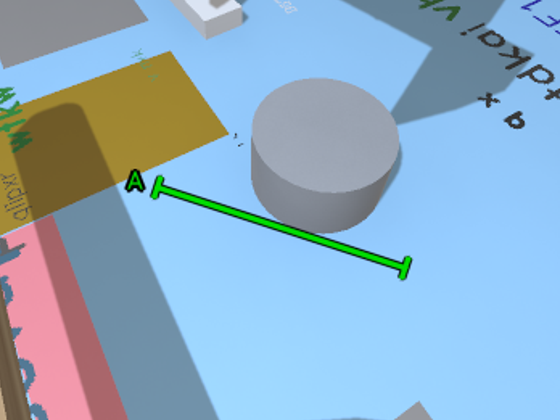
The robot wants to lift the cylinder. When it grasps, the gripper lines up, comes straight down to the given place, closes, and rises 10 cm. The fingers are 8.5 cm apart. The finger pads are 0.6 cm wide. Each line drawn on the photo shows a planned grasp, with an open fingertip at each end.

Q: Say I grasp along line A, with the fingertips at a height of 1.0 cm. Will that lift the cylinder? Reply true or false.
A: false
